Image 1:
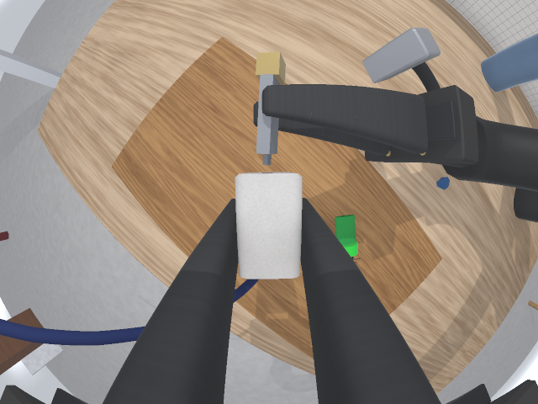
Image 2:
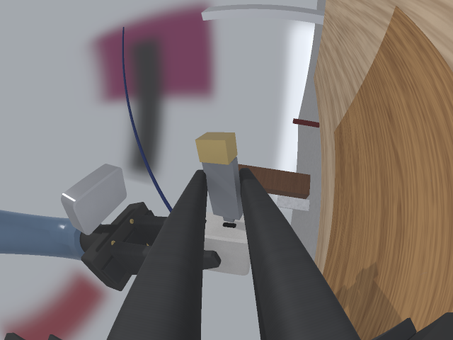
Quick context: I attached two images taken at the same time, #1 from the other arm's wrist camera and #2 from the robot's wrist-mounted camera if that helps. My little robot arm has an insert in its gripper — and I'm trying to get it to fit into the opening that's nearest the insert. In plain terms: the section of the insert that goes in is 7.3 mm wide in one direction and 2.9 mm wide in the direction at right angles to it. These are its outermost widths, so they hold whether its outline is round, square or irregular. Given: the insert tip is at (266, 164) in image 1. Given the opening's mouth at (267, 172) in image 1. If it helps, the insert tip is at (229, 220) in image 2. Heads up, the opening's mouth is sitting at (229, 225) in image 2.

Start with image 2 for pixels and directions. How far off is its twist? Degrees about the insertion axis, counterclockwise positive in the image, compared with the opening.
-14
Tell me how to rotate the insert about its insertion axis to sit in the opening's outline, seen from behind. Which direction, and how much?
Counterclockwise, 14 degrees
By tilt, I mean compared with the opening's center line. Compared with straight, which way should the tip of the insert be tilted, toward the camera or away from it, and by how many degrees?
Toward the camera, 2°
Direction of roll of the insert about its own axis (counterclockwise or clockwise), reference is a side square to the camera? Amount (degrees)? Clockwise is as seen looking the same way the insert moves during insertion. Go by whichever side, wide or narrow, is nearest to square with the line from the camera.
Can't tell exactly from this view: probably between 59° clockwise and 27° clockwise. A closer look or another angle would help.
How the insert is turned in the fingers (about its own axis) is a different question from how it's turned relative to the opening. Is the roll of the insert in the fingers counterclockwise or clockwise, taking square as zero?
clockwise
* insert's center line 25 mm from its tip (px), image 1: (269, 116)
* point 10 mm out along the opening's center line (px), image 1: (267, 153)
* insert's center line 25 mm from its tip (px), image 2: (224, 189)
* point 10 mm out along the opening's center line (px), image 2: (229, 213)
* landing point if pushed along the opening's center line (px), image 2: (229, 224)
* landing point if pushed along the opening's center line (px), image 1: (267, 172)
